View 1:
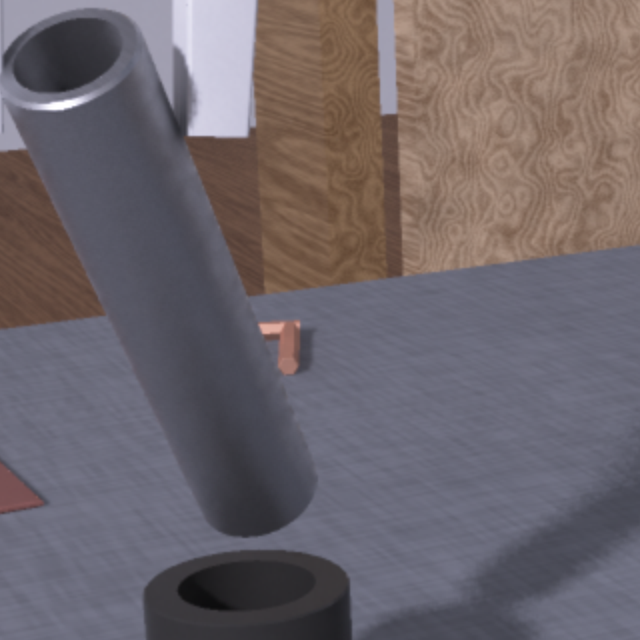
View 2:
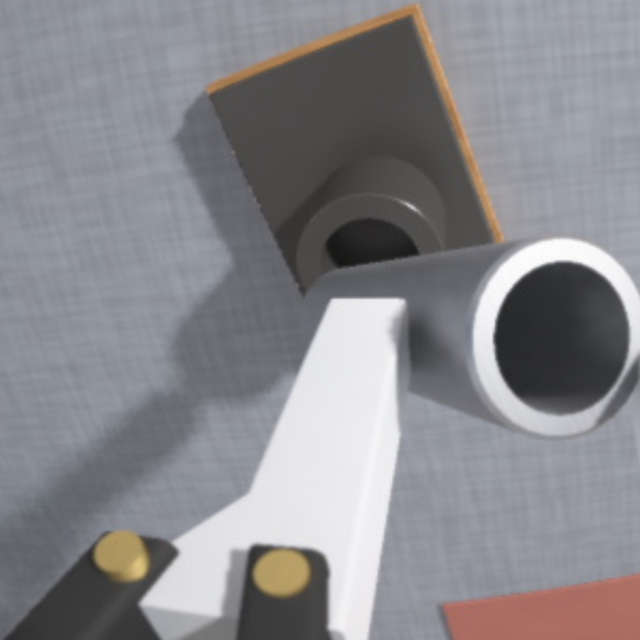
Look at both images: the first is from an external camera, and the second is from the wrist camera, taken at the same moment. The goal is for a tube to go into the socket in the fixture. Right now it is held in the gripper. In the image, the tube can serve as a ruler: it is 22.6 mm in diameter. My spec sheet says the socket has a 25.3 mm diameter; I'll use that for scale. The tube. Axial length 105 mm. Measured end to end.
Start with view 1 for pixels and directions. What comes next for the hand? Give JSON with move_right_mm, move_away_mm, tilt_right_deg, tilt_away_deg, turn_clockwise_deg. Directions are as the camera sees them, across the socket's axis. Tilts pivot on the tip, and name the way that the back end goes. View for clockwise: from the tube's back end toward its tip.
{"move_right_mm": -3.1, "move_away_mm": -6.1, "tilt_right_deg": 13, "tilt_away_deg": 32, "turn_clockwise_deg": 0}
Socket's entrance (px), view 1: [246, 585]
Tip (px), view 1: [258, 488]
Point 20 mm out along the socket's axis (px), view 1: [240, 481]
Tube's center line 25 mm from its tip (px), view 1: [220, 401]
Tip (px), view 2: [347, 316]
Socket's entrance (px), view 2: [370, 264]
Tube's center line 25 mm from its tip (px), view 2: [374, 319]
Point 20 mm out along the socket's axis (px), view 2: [363, 303]
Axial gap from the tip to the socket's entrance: 16.5 mm
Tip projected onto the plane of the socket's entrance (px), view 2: [354, 283]
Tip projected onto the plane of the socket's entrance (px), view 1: [262, 571]
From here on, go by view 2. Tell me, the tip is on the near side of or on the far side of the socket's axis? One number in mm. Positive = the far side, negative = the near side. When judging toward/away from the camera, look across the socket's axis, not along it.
6.2
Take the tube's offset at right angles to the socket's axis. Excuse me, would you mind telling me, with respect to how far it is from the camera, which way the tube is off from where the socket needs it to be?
Too far from the camera
